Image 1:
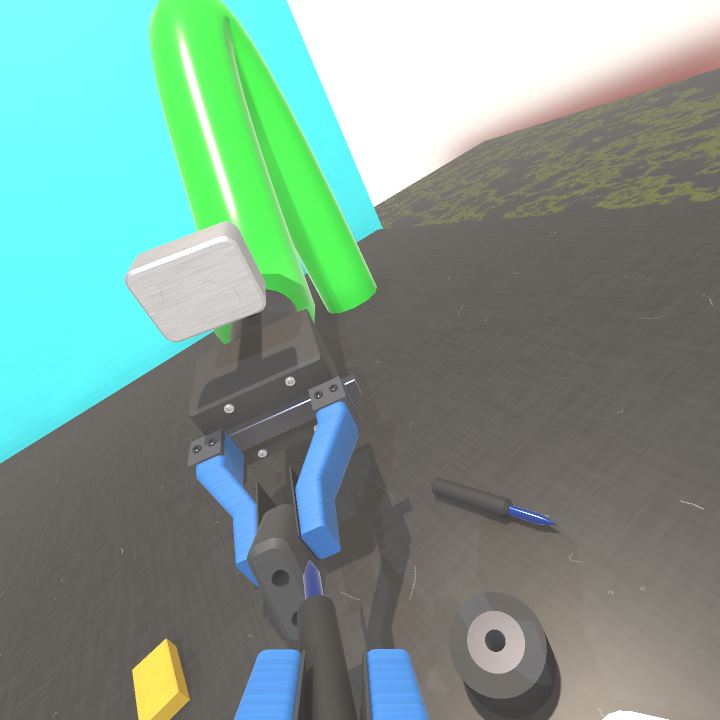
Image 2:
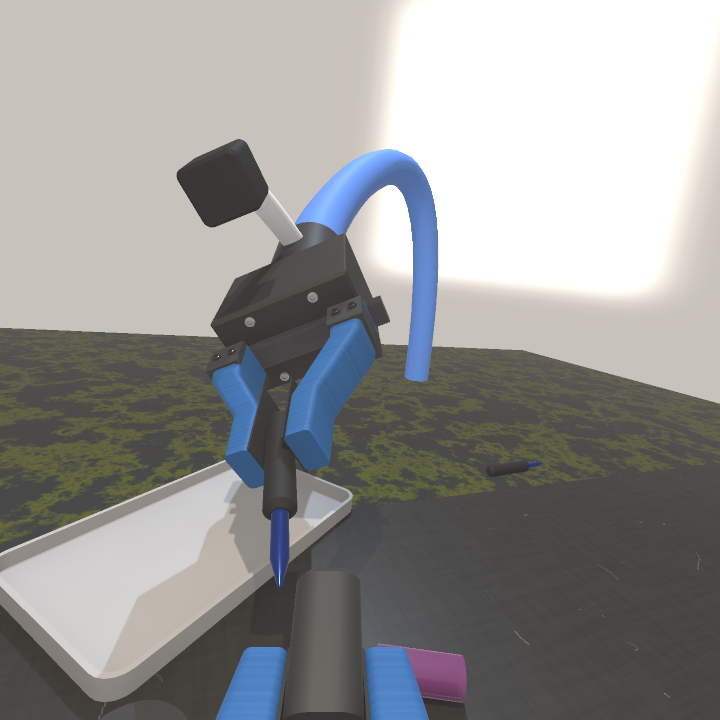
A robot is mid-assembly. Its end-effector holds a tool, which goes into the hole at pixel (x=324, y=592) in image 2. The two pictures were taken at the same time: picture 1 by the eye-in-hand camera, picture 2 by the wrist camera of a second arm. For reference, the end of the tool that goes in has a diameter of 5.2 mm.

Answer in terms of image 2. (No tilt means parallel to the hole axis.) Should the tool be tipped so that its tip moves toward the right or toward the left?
Its tip should move toward the left.
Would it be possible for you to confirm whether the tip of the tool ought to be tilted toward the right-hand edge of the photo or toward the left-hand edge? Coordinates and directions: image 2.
It ought to be tilted toward the left-hand edge.
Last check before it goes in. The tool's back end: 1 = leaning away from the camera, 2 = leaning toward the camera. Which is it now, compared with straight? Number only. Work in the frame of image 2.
1
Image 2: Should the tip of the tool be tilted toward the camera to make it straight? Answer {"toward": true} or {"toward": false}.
{"toward": false}
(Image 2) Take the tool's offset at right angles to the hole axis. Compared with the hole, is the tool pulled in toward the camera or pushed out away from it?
Pulled in
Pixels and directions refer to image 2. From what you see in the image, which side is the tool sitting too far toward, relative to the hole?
The left
